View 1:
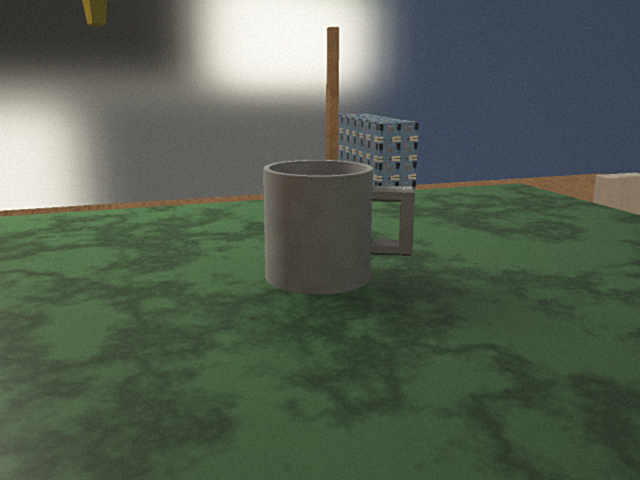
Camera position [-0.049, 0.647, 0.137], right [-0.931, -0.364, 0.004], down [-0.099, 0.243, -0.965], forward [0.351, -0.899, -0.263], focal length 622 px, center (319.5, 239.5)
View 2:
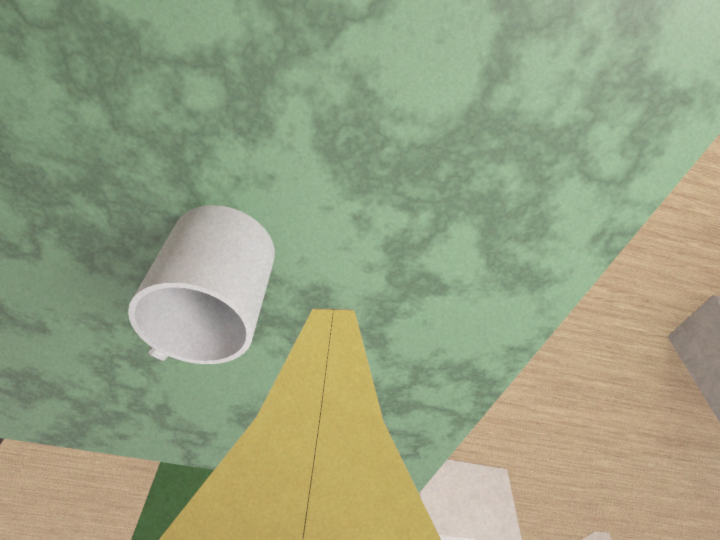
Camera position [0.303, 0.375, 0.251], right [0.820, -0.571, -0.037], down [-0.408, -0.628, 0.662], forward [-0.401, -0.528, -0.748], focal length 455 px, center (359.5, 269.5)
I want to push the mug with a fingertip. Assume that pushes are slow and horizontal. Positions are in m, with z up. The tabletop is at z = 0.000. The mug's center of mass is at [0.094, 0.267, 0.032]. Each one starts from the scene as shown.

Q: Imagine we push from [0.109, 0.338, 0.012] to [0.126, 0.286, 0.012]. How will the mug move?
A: It slides, and turns clockwise by about 30° (seen from above).

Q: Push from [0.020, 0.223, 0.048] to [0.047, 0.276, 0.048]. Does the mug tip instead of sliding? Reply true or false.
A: false

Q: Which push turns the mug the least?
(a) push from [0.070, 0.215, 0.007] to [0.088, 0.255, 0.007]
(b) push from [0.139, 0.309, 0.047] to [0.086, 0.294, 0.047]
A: (a)
